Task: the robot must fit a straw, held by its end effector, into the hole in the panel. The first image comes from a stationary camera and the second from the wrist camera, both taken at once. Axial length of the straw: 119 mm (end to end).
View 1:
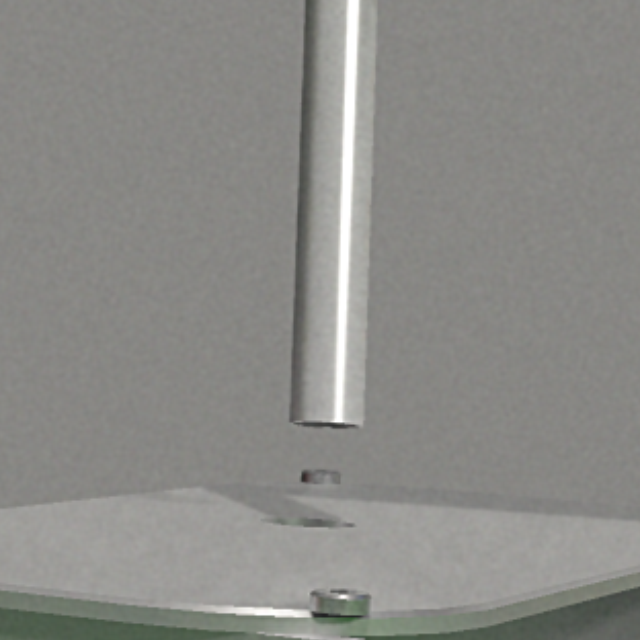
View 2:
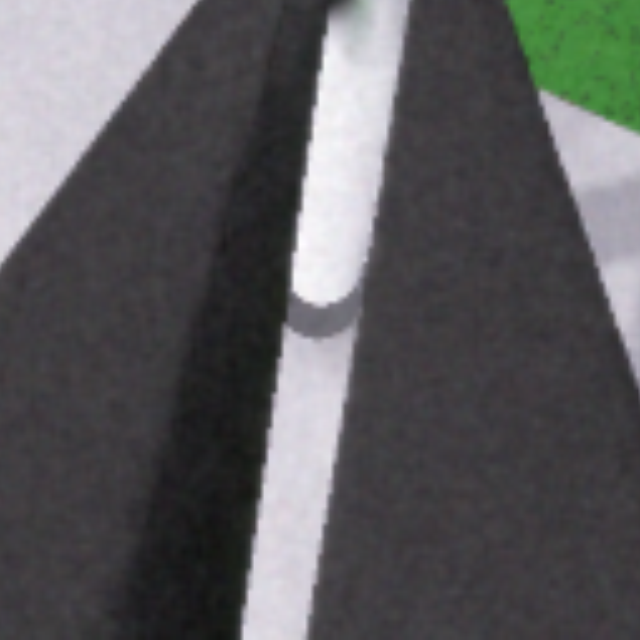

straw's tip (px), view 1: [326, 425]
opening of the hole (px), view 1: [307, 522]
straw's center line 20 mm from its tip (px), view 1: [334, 194]
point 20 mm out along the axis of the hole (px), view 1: [318, 287]
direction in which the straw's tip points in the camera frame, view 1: [-0.05, 0.98, -0.17]
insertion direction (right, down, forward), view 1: [-0.05, 1.00, -0.02]
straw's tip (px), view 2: [323, 262]
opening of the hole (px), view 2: [323, 286]
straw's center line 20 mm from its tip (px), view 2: [343, 154]
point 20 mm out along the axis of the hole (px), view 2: [305, 186]
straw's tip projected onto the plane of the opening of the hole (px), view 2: [330, 301]
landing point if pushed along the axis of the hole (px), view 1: [321, 522]
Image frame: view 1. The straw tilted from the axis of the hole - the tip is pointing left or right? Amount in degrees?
1 degree right
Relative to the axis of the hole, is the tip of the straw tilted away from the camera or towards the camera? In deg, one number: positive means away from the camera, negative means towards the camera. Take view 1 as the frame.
-8
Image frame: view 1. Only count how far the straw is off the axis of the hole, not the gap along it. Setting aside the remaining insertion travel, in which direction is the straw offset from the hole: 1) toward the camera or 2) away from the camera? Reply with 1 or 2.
2
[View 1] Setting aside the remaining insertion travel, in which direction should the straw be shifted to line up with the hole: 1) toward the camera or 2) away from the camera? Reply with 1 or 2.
1
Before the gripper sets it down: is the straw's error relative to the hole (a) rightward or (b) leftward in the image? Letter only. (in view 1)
a
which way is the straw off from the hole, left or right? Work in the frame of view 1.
right
